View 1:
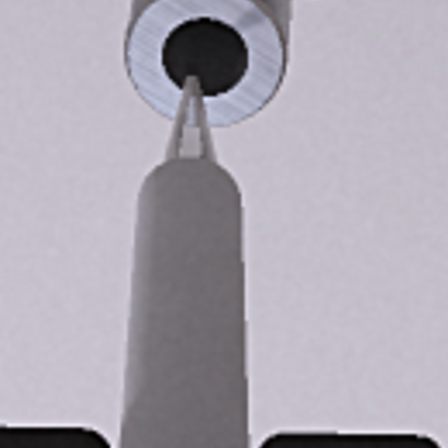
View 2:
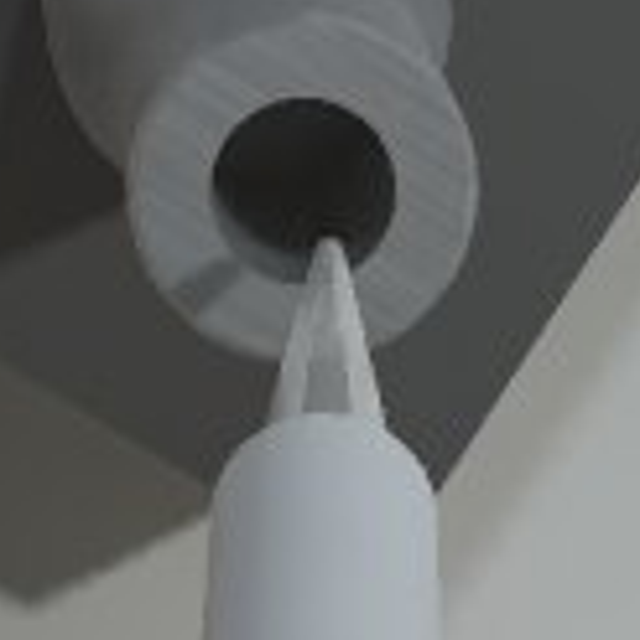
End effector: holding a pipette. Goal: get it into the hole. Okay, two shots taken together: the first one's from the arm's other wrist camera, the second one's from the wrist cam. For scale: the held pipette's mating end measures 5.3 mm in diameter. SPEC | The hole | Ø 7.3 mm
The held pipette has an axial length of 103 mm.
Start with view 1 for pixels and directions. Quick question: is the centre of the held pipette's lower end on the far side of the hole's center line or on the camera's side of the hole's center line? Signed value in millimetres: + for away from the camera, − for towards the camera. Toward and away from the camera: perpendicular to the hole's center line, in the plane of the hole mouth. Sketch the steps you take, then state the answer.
Leading end at (191, 81), hole at (205, 57)
Gap along the axis ≈ 6.4 mm
Pushed straight in, it lands at (197, 43)
Its miss has a component of 12.6 px towards the camera
Scale that way ≈ 10.95 px/mm
Offset = 12.6 / 10.95 = 1.2 mm
Final answer: -1.2

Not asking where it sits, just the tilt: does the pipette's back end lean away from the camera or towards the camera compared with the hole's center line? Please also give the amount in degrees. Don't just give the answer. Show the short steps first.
If it were straight, the pipette would be seen about 29° from end-on
It's seen about 19° from end-on
Its back end leans 29 - 19 = 10° towards the camera, so its leading end points away from the camera
Final answer: Towards, 10 deg

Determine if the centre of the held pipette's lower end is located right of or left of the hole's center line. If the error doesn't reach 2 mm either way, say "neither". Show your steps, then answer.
Leading end at (191, 81), hole at (205, 57)
Gap along the axis ≈ 6.4 mm
Pushed straight in, it lands at (197, 43)
Its miss has a component of 9.8 px left
Scale that way ≈ 12.1 px/mm
Offset = 9.8 / 12.1 = 0.8 mm
Final answer: neither

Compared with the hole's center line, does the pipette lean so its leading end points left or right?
Left
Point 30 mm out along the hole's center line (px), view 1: (179, 252)
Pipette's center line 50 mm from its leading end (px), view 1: (186, 347)
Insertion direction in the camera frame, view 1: [0.07, -0.64, 0.77]
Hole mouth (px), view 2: (303, 192)
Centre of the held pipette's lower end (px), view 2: (329, 252)
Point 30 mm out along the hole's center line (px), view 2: (346, 336)
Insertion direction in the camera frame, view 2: [-0.04, -0.36, 0.93]
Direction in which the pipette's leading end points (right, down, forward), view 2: [0.01, -0.51, 0.86]
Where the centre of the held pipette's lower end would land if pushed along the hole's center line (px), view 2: (320, 223)

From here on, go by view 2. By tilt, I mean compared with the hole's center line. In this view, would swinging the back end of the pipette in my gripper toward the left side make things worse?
Yes

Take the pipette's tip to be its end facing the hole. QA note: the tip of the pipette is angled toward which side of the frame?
Right

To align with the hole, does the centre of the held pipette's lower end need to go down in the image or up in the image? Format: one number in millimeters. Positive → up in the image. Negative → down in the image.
1.2
